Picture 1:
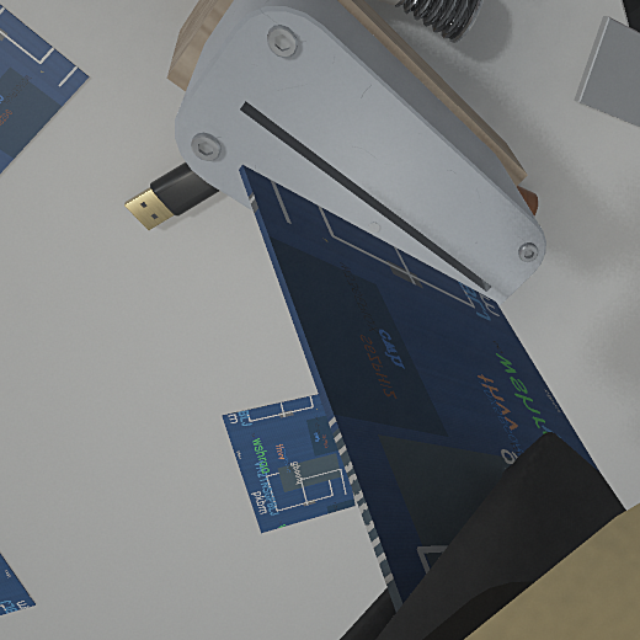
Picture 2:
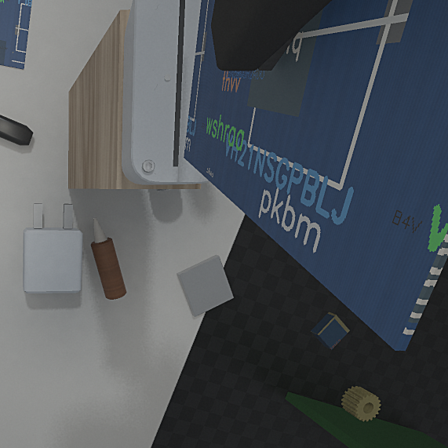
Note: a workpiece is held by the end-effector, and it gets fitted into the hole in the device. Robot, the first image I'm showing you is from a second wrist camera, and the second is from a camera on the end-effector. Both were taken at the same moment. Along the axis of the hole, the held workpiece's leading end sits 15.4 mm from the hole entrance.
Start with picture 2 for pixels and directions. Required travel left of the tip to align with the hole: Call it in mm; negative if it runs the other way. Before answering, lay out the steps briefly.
Tip at (196, 57), hole at (179, 77)
Gap along the axis ≈ 15.4 mm
Pushed straight in, it lands at (182, 74)
Its miss has a component of 2.8 px right
Scale that way ≈ 3.25 px/mm
Offset = 2.8 / 3.25 = 0.9 mm
Answer: 0.9
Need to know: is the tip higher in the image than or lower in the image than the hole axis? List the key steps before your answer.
Tip at (196, 57), hole at (179, 77)
Gap along the axis ≈ 15.4 mm
Pushed straight in, it lands at (182, 74)
Its miss has a component of 2.8 px up in the image
Scale that way ≈ 3.38 px/mm
Offset = 2.8 / 3.38 = 0.8 mm
Answer: higher
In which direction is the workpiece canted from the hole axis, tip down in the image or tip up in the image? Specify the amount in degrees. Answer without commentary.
up, 16 deg
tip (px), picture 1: (396, 249)
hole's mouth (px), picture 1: (386, 212)
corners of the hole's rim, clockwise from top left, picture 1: (249, 104), (490, 285), (484, 290), (243, 112)
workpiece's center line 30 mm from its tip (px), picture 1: (470, 390)
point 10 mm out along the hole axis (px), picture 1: (393, 239)
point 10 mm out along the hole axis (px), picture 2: (187, 67)
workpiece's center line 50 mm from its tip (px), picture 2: (282, 45)
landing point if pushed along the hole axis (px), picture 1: (385, 206)
